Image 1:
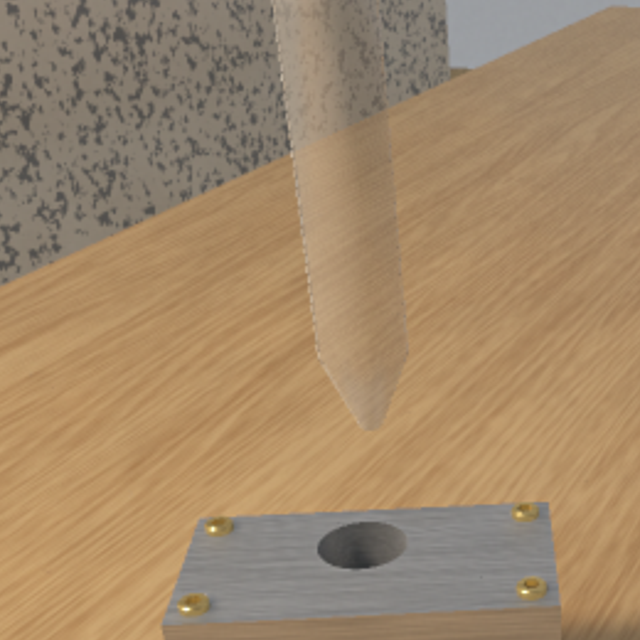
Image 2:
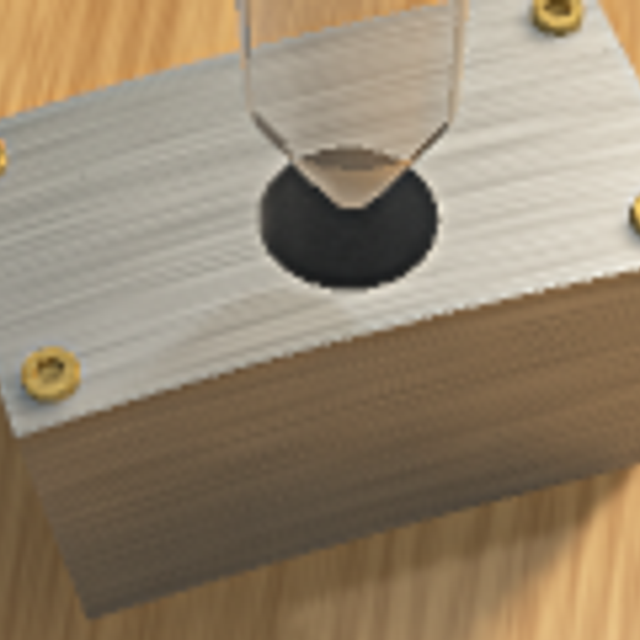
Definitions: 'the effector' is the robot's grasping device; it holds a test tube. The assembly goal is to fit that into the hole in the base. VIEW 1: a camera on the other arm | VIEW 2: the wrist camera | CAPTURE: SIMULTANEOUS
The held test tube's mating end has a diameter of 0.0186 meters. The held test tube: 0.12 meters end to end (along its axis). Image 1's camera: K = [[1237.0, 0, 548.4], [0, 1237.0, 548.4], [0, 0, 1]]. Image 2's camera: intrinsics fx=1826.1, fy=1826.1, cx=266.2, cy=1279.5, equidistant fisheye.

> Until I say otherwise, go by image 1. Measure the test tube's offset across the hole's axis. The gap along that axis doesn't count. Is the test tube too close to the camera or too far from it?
Too far
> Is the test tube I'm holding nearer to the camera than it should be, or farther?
It's farther than it should be.
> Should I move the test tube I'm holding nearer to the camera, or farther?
I should move it nearer.
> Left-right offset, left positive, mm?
-4.6 mm
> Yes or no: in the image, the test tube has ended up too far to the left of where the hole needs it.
No
